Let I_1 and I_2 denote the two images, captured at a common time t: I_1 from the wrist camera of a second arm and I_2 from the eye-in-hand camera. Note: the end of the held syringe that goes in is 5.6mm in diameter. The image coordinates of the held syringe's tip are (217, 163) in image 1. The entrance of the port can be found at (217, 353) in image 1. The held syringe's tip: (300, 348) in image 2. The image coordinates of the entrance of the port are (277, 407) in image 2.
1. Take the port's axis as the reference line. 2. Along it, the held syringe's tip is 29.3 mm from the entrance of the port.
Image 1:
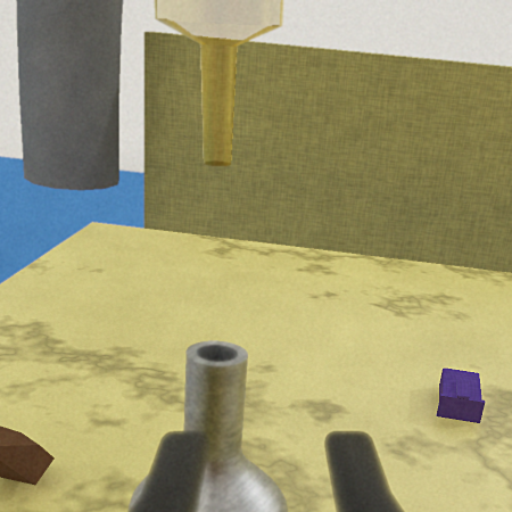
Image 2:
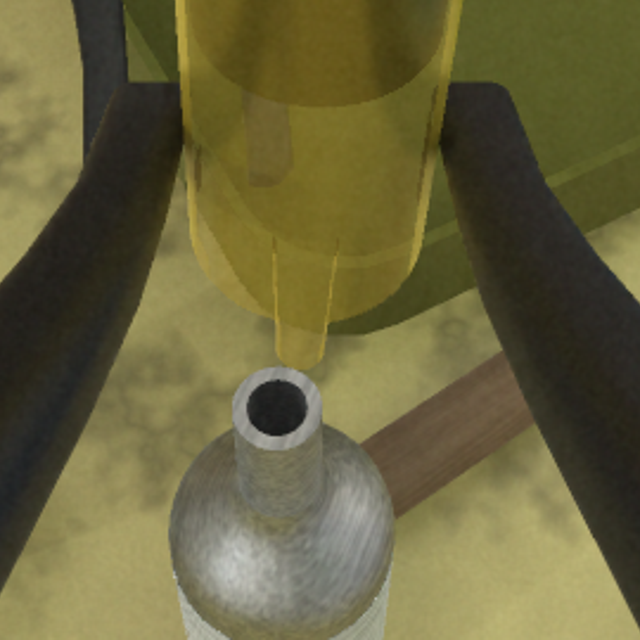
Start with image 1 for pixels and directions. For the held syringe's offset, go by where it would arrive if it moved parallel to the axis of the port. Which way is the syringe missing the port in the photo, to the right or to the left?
It's missing it to the left.
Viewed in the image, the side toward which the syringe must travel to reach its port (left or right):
Right
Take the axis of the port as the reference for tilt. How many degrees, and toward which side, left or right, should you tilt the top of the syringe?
2 degrees, right
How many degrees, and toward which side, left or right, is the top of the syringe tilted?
2 degrees, left
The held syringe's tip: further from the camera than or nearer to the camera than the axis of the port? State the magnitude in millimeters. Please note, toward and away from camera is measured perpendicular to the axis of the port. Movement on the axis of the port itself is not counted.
9 mm further
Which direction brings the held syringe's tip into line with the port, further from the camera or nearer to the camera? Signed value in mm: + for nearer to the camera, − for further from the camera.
9
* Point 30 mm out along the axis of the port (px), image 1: (226, 171)
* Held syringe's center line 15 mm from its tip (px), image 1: (218, 62)
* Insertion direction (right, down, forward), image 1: [-0.08, 0.88, 0.47]
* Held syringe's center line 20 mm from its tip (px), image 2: (306, 224)
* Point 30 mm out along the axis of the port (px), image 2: (271, 262)
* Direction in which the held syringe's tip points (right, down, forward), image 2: [-0.04, 0.68, 0.73]
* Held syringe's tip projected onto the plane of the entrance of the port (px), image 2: (301, 483)
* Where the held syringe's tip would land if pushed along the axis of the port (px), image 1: (209, 331)
